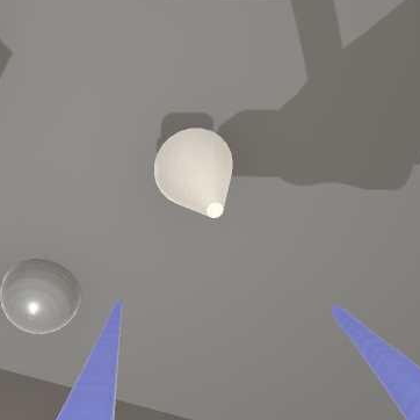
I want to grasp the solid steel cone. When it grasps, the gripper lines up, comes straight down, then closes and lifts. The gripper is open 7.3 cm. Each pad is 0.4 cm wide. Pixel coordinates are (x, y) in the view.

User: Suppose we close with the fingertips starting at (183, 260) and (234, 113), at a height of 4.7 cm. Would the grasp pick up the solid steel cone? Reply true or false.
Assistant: true
